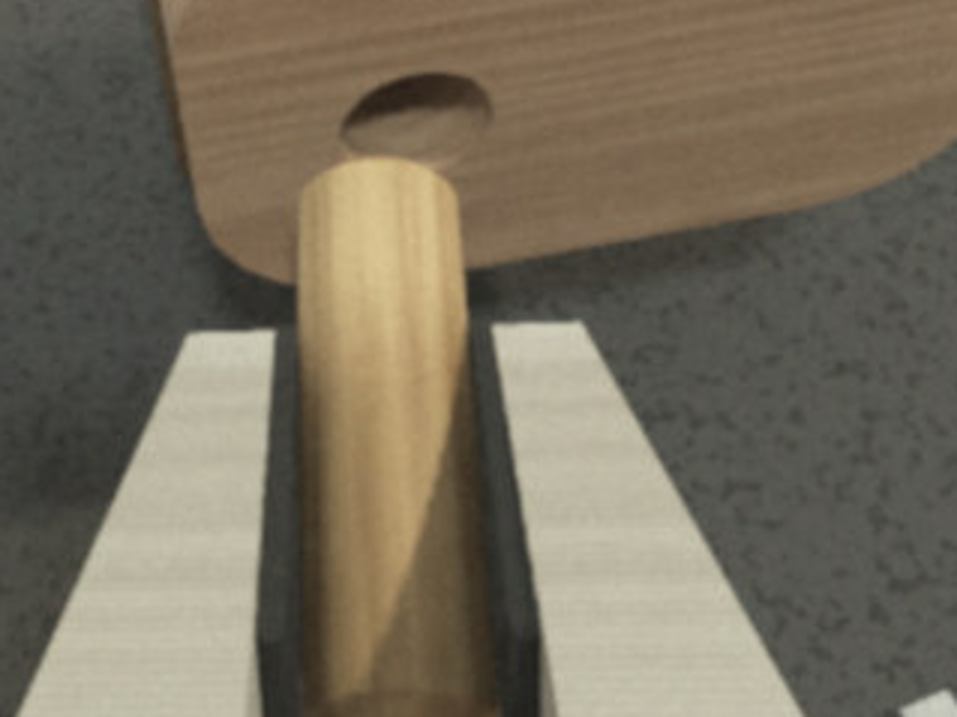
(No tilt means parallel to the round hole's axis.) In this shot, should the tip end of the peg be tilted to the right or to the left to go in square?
It should be tilted to the left.

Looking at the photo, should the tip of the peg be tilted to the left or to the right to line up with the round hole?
To the left.

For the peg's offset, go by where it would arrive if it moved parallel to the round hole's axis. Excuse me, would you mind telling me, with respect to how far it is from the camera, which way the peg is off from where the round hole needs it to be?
Too near the camera

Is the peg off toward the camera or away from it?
toward

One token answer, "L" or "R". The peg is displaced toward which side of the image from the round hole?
L

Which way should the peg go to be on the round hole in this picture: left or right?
right
